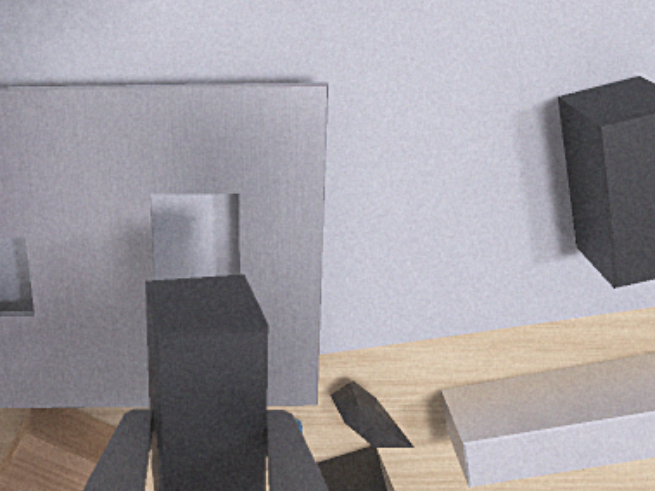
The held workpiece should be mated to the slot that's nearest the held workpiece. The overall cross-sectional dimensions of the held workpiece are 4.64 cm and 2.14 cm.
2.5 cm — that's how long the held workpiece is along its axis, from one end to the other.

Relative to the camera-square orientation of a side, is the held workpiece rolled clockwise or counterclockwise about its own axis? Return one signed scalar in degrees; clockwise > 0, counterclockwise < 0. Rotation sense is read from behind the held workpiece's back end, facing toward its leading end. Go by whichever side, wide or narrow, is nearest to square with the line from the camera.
12

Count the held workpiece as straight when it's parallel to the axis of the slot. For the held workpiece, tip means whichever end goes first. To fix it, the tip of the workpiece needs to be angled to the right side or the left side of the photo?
It needs to be angled to the right side.

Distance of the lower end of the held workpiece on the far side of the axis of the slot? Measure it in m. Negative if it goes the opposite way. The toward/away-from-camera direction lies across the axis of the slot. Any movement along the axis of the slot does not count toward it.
0.0005

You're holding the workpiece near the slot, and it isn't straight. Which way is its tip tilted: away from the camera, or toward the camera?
away

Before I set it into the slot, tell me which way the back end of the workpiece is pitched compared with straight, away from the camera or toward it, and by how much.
Toward the camera by 6°

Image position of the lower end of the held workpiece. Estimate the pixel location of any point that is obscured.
(196, 371)

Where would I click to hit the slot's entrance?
(197, 276)

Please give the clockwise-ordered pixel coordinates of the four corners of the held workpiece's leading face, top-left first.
(148, 282), (240, 276), (239, 453), (154, 462)

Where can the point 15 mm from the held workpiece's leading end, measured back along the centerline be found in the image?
(205, 409)

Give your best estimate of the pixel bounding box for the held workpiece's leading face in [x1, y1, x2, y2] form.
[148, 276, 240, 462]

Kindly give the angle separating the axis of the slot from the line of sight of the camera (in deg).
29°

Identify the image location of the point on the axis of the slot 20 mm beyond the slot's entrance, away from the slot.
(193, 314)

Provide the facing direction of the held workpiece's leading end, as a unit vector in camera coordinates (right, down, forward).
[-0.16, -0.29, 0.94]

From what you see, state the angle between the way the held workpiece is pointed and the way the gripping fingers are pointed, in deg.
11°

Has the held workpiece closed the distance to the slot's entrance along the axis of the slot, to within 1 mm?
no

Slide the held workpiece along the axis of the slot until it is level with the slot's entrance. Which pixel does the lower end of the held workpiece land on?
(202, 277)
